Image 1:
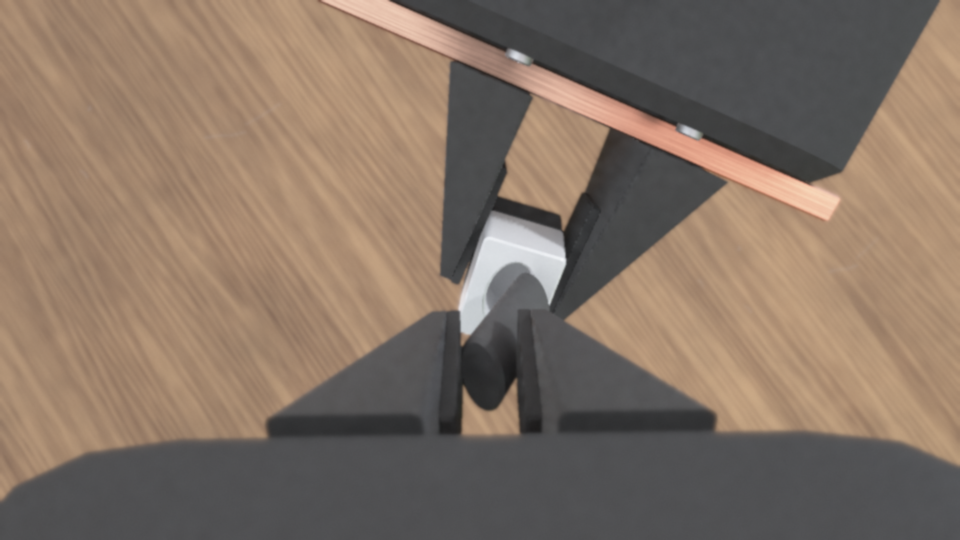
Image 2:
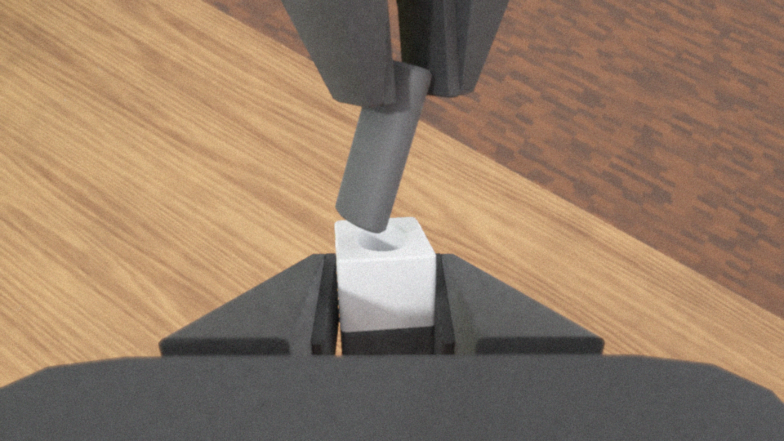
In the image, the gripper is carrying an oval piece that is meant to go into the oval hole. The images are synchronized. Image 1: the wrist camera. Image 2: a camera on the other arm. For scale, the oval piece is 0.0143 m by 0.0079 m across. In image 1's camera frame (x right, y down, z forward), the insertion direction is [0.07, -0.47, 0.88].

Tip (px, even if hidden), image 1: [531, 303]
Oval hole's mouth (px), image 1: [508, 297]
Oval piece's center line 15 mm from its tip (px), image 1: [507, 337]
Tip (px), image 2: [359, 220]
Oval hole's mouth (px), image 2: [380, 236]
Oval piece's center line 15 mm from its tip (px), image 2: [381, 143]
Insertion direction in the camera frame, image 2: [0.02, 0.95, 0.30]
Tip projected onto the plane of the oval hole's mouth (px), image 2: [359, 241]
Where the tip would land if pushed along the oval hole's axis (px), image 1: [531, 293]

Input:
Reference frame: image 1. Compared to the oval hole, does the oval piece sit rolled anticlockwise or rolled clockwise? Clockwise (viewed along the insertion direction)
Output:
Anticlockwise

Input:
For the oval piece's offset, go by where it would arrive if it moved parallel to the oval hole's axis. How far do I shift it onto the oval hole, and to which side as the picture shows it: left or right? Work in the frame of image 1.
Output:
4.7 mm to the left

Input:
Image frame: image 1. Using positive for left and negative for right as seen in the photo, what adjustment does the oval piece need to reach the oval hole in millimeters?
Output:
+4.7 mm

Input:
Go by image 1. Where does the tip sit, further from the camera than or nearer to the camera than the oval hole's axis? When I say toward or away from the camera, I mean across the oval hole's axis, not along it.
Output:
Nearer

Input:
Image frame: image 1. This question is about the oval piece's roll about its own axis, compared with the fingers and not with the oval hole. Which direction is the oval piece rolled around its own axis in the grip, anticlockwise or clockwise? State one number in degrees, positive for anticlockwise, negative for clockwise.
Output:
8

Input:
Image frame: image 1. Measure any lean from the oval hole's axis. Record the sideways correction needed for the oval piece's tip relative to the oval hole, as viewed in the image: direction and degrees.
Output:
Left, 17°

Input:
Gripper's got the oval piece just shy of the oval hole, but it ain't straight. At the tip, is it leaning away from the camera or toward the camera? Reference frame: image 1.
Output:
Away

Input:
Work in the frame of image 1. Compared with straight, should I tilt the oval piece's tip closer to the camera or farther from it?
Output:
Closer to the camera.
